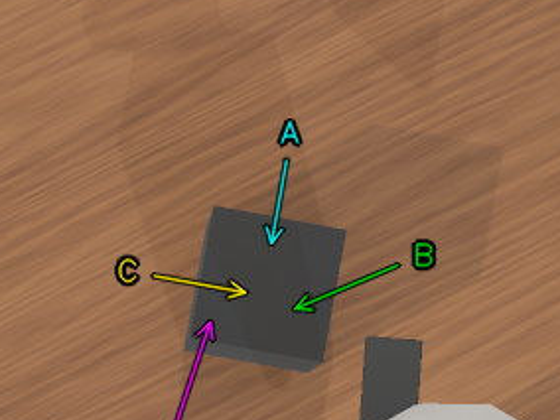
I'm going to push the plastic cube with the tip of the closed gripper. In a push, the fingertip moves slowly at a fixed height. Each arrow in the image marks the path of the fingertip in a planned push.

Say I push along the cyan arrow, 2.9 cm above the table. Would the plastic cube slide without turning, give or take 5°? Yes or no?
Yes
